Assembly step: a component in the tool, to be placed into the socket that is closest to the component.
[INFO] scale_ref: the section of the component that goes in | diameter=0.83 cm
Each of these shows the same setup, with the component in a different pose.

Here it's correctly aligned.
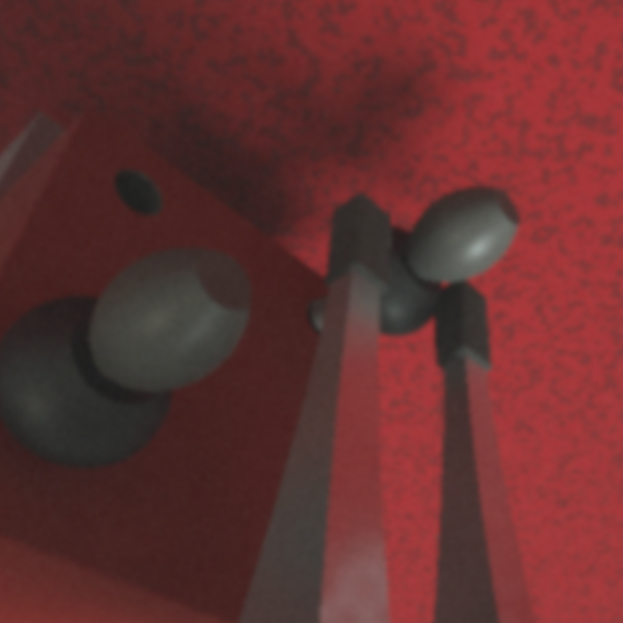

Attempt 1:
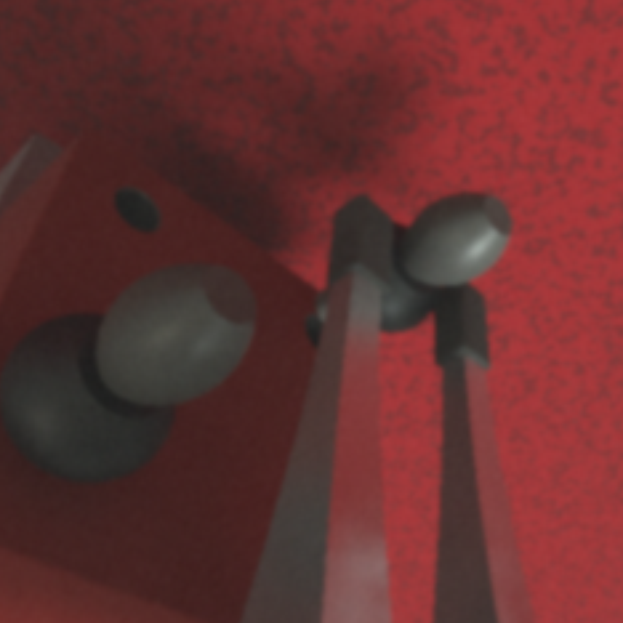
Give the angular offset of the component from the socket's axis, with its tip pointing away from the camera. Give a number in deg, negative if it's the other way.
11

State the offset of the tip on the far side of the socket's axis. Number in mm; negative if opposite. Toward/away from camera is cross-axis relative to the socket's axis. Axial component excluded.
3.4

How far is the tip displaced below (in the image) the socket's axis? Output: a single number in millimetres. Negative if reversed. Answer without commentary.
-3.6
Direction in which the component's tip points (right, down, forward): [-0.69, 0.36, 0.63]

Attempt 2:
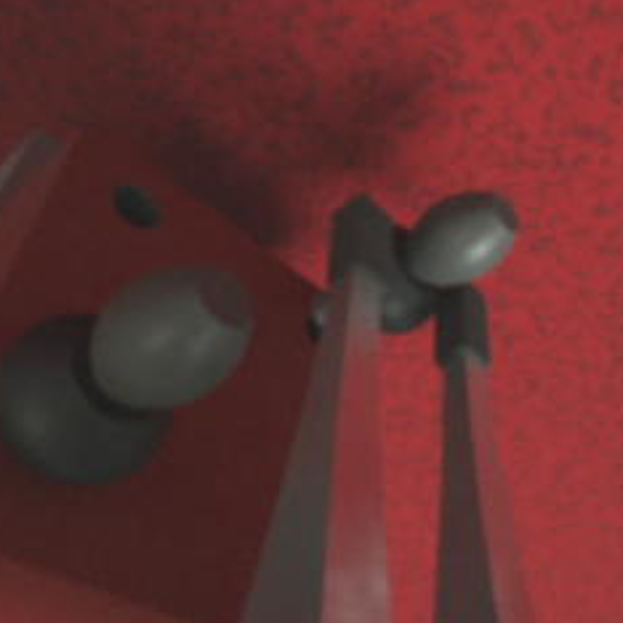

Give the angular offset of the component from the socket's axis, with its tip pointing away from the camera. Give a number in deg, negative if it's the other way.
5

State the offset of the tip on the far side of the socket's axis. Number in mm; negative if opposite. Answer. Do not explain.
2.5

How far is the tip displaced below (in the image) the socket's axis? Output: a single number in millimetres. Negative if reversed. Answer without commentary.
-3.1
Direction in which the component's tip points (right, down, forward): [-0.74, 0.39, 0.55]
